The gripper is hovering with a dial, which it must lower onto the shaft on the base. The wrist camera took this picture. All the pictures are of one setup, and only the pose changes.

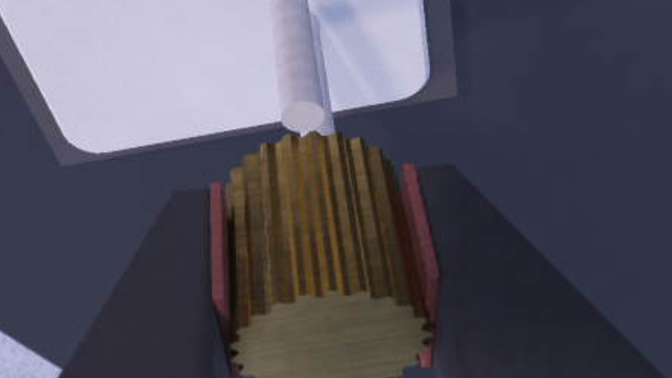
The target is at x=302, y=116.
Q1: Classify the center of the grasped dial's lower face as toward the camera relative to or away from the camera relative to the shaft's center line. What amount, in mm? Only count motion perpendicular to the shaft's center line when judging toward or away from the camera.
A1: 0.0 mm
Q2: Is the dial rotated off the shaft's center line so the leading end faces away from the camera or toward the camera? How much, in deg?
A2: 0 degrees
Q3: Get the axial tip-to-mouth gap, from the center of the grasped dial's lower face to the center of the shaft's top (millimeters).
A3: 11.5

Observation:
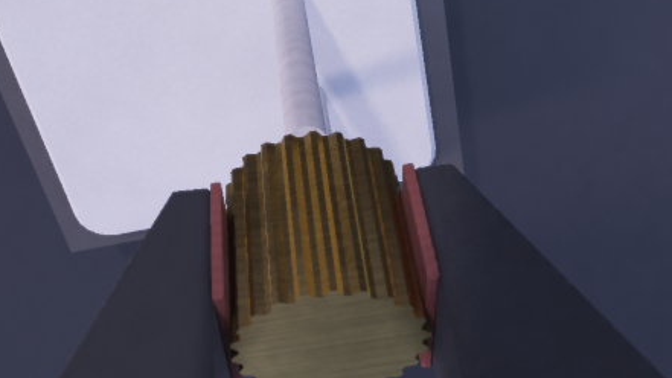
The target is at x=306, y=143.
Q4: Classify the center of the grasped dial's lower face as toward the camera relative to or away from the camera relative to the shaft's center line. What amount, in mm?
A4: 3.0 mm toward
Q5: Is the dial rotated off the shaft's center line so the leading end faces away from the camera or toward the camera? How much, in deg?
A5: 11 degrees toward
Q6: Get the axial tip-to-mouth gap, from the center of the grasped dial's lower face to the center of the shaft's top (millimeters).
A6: 12.7

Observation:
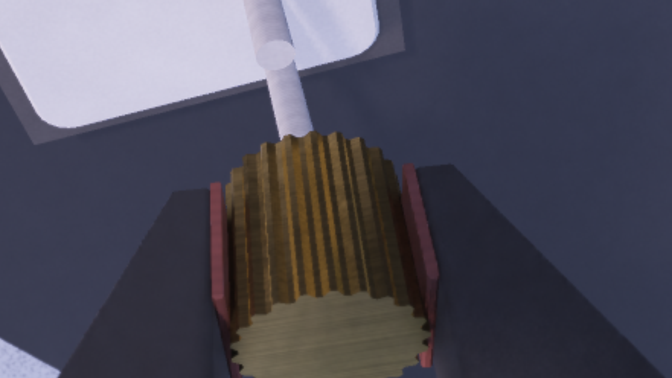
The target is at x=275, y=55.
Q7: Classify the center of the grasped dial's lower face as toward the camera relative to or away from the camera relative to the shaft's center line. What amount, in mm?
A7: 1.5 mm toward
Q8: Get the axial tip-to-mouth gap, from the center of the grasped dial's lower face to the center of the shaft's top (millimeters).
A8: 25.0

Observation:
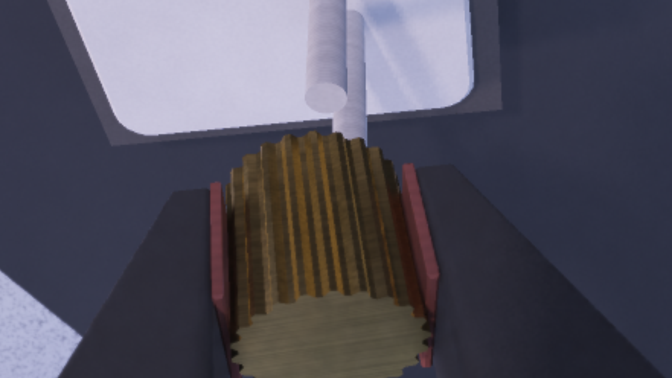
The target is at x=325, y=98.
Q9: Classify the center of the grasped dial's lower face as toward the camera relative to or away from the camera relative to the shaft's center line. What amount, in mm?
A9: 0.8 mm toward
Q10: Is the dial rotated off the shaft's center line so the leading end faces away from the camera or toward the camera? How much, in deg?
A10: 2 degrees toward
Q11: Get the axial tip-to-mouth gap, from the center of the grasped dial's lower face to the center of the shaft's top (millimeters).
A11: 16.1

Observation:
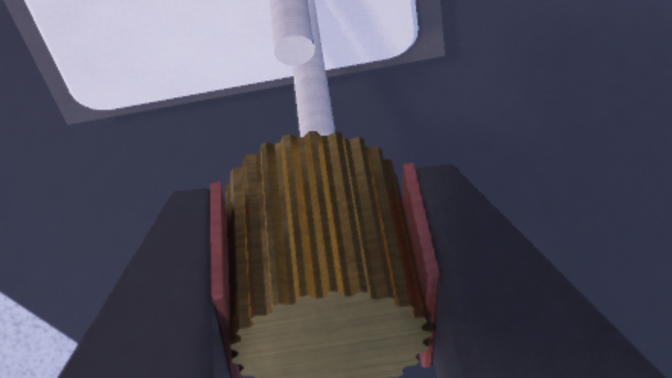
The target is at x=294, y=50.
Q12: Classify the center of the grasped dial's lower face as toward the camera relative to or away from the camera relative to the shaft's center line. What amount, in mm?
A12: 0.1 mm away
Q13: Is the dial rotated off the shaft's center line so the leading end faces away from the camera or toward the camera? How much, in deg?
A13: 0 degrees
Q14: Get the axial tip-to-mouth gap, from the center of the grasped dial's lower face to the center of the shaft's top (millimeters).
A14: 23.7

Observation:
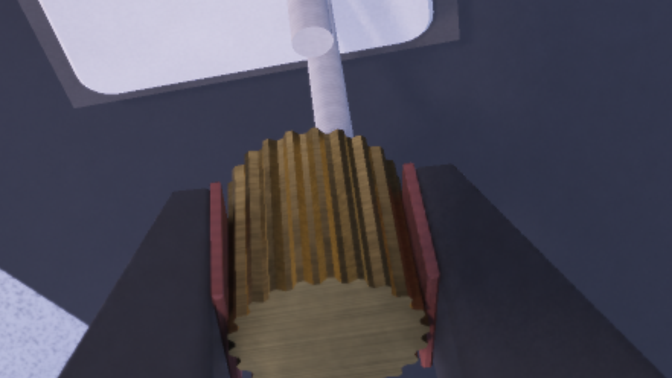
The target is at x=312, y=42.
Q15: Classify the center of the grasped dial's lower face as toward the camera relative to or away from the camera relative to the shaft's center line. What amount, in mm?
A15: 2.9 mm away
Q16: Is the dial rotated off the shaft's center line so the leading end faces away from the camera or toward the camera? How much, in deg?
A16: 6 degrees away
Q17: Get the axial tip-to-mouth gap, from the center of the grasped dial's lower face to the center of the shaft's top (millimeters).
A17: 21.4

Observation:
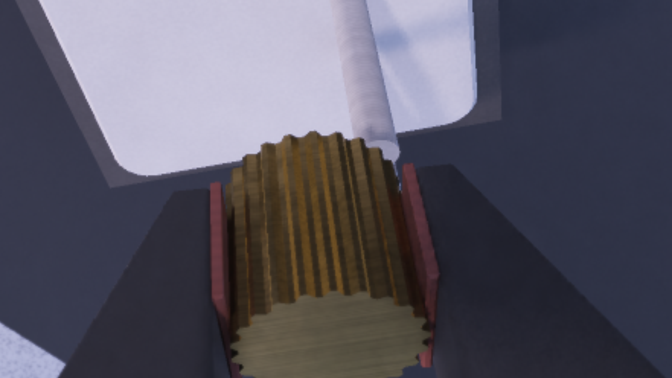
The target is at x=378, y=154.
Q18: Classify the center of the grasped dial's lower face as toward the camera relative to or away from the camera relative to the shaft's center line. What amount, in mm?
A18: 7.2 mm toward
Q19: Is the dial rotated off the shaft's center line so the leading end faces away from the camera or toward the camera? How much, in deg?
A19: 0 degrees
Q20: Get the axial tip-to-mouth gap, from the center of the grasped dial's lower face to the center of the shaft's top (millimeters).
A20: 9.8

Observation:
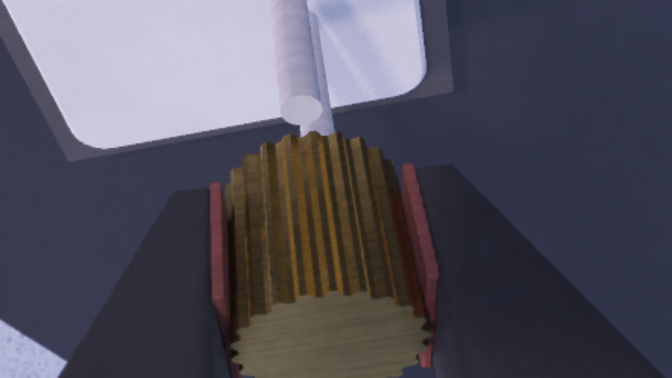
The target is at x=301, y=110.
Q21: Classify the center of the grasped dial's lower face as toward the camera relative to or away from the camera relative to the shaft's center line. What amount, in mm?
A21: 3.1 mm toward
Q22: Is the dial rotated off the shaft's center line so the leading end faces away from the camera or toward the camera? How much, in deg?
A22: 0 degrees
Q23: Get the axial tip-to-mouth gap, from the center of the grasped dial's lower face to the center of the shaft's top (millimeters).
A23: 15.7
